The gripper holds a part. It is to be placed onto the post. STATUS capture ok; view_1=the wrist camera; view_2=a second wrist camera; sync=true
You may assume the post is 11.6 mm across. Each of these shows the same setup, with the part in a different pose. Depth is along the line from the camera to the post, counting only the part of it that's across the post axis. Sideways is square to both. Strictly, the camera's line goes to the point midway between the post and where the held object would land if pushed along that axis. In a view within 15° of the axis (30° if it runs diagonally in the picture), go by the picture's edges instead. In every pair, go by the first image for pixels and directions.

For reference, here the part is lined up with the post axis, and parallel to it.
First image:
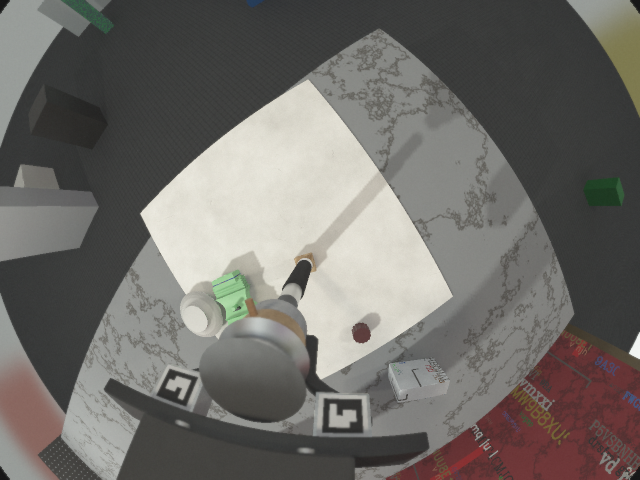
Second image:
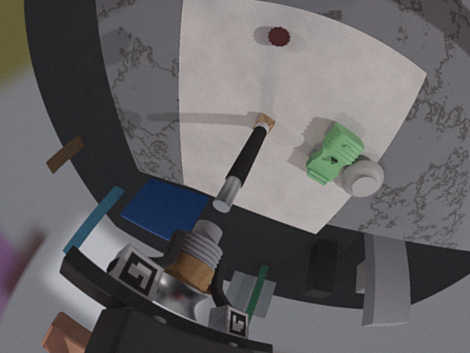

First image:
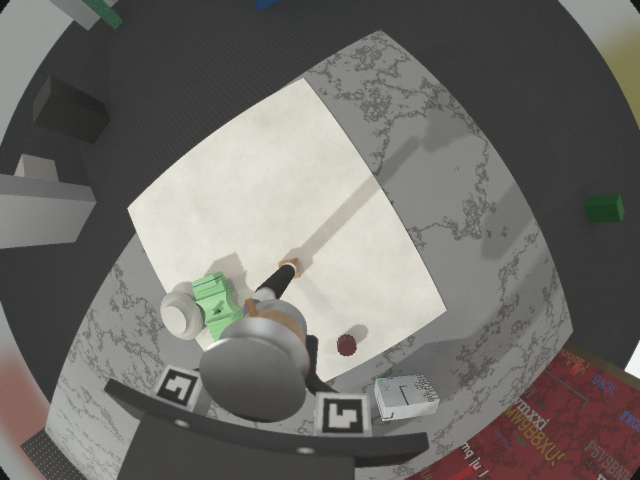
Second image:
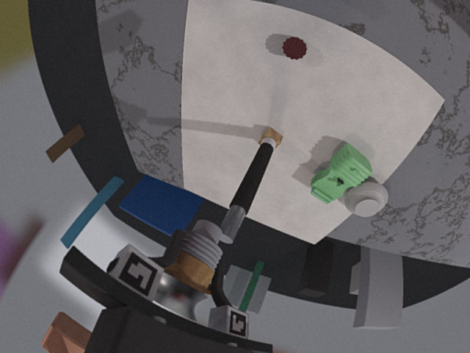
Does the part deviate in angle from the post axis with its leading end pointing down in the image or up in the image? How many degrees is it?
up, 2 degrees
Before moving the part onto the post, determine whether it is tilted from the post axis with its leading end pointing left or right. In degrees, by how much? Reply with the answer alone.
0 degrees
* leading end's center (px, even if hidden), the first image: (281, 317)
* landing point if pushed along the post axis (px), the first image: (281, 316)

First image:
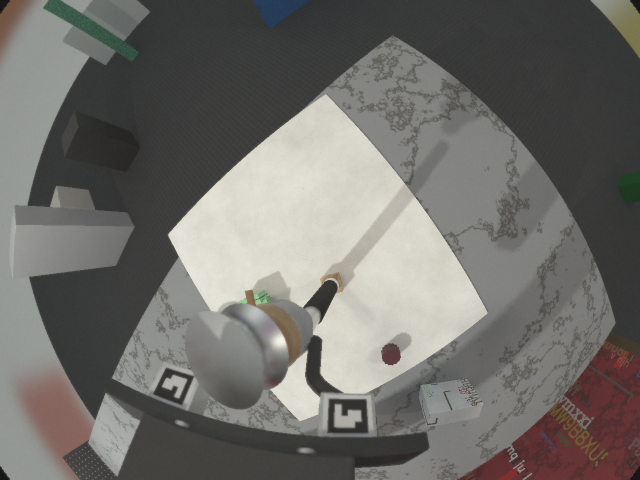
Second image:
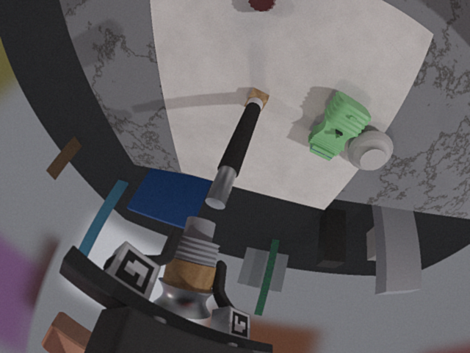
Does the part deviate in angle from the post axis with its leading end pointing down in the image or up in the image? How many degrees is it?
down, 4 degrees
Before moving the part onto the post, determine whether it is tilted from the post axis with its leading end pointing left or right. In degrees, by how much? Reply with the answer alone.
right, 11 degrees
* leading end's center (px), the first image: (296, 322)
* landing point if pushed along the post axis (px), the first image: (302, 315)

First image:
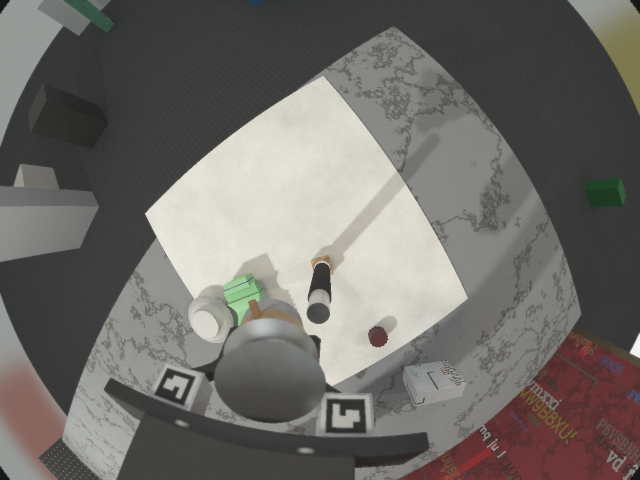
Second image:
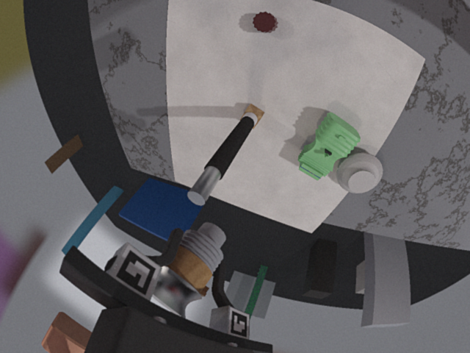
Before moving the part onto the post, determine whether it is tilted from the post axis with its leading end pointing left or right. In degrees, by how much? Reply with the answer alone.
left, 10 degrees
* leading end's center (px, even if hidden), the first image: (272, 316)
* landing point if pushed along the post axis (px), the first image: (276, 309)

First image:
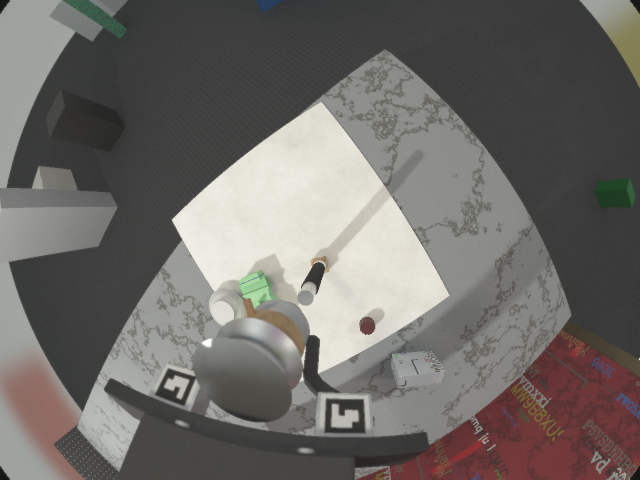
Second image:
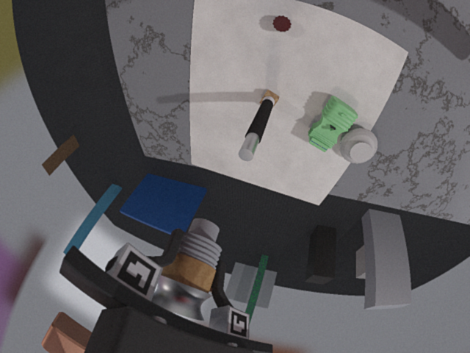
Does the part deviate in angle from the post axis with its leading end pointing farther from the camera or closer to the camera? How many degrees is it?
closer, 2 degrees
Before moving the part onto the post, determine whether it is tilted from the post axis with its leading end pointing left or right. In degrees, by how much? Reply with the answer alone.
right, 3 degrees
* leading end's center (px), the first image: (286, 317)
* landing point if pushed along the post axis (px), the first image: (305, 283)

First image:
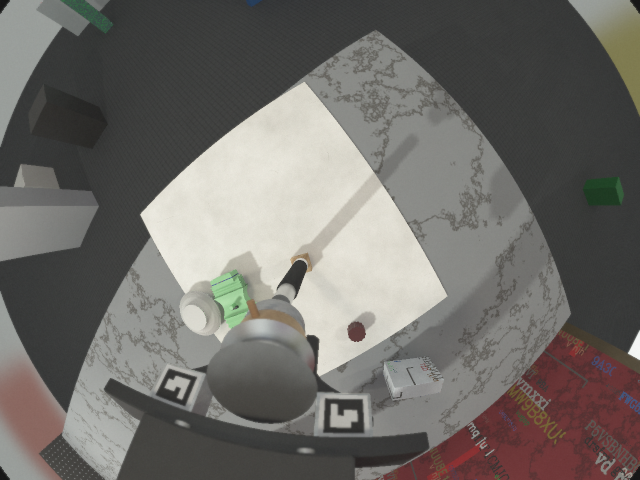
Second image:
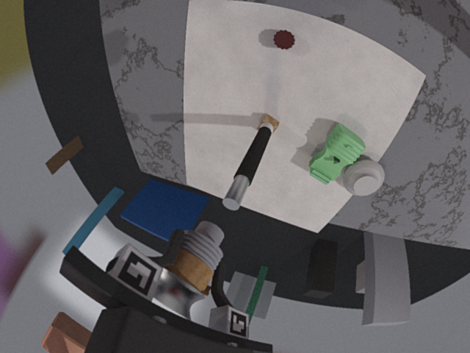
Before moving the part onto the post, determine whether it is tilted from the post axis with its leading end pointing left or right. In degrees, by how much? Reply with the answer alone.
left, 5 degrees
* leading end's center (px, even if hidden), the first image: (276, 316)
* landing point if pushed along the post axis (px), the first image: (284, 300)
